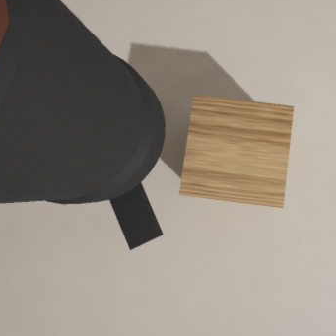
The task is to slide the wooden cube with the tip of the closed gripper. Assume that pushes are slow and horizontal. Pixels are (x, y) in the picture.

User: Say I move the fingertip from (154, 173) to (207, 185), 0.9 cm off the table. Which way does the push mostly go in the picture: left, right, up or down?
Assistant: right

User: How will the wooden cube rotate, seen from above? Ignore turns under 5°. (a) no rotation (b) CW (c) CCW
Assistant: c
